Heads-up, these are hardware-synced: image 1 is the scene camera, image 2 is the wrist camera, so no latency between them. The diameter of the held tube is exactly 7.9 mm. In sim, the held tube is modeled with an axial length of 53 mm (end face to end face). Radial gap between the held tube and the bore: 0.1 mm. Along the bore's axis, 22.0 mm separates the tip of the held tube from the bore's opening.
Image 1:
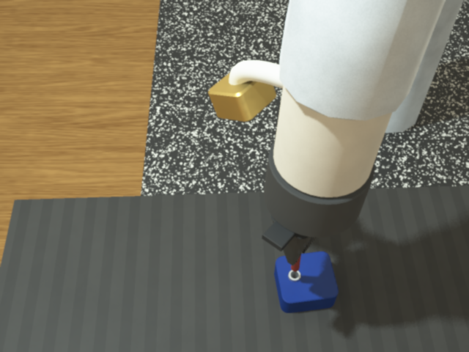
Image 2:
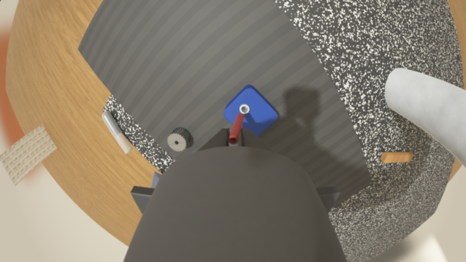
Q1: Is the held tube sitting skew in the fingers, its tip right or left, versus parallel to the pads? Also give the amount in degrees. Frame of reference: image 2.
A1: 8.1° right
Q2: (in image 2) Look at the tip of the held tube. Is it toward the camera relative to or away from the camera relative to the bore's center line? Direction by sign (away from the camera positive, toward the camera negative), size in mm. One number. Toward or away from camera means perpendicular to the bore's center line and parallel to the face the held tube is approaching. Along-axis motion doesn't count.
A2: 1.1
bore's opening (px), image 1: (294, 274)
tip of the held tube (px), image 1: (295, 267)
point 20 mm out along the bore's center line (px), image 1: (296, 265)
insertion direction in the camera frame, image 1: [-0.01, 0.57, 0.82]
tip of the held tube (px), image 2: (240, 116)
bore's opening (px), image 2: (244, 109)
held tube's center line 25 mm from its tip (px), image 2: (237, 126)
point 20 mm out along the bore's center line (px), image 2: (244, 115)
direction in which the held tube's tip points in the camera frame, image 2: [0.14, -0.45, 0.88]
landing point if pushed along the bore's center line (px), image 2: (241, 110)
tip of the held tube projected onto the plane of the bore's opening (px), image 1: (293, 277)
